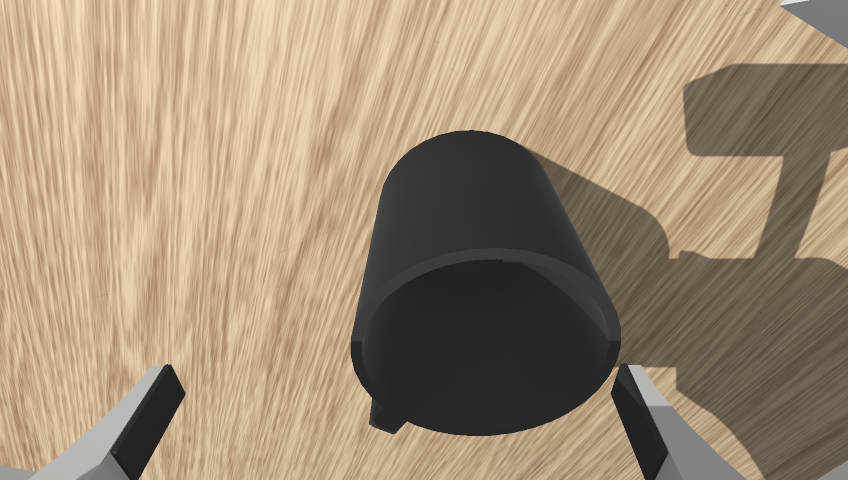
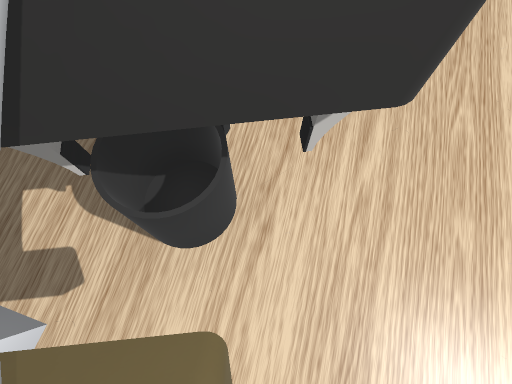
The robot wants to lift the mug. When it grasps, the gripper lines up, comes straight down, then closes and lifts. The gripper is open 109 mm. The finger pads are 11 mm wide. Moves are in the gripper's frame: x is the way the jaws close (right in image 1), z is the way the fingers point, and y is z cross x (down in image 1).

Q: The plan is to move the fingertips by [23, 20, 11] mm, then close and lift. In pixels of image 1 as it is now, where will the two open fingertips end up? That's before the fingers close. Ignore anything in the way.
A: [296, 394] and [667, 394]

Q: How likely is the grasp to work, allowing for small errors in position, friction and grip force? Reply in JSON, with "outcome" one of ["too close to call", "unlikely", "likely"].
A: {"outcome": "unlikely"}
